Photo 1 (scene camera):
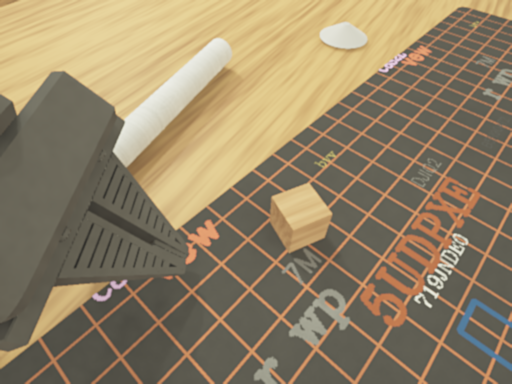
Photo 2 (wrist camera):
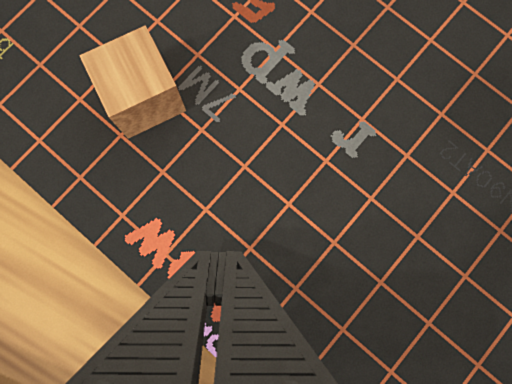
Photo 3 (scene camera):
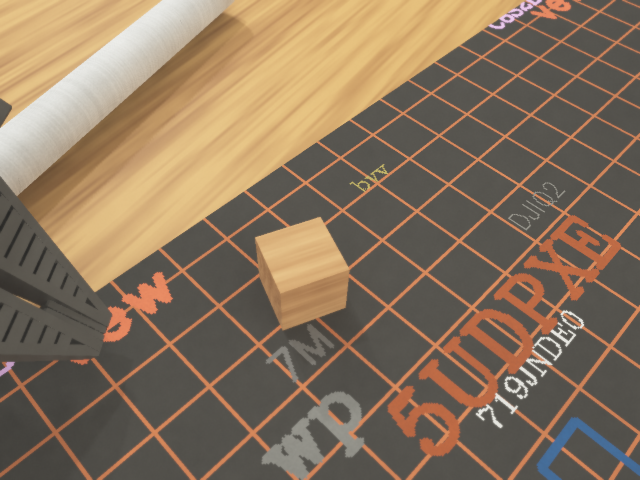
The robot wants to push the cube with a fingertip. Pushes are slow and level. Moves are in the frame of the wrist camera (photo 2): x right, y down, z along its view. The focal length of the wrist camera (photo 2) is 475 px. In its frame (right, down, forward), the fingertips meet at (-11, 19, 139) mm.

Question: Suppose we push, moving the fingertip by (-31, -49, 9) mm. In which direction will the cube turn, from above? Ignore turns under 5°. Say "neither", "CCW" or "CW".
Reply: CW

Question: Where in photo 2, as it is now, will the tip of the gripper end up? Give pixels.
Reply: (120, 96)

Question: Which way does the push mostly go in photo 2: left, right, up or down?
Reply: up

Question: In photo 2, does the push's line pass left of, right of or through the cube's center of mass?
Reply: Left of it
